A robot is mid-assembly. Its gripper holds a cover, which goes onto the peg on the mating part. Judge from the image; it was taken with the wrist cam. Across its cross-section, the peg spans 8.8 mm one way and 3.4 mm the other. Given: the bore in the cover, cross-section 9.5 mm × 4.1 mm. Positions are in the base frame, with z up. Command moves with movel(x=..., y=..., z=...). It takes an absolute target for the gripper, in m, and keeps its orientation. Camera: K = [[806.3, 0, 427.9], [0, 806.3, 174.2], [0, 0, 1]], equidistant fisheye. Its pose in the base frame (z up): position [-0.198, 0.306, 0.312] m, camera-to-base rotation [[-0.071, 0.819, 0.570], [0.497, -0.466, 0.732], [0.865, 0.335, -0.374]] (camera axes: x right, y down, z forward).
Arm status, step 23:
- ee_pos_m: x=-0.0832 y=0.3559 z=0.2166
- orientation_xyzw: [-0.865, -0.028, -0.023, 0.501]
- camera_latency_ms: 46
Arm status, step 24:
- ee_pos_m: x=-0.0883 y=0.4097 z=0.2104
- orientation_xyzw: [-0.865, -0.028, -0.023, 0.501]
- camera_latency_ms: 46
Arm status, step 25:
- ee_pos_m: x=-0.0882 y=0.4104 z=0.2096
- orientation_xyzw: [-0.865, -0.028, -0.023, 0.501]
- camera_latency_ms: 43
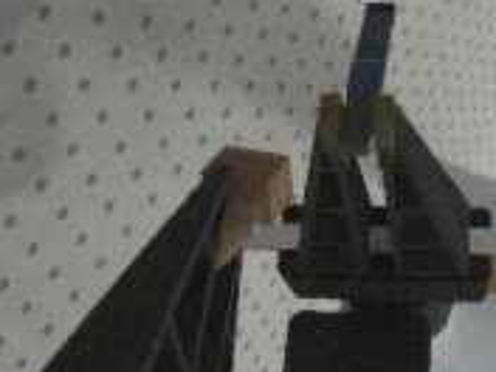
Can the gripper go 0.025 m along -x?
movel(x=-0.1132, y=0.4104, z=0.2096)
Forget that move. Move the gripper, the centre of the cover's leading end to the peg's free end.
movel(x=-0.0798, y=0.4412, z=0.2154)
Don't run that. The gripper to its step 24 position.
movel(x=-0.0883, y=0.4097, z=0.2104)
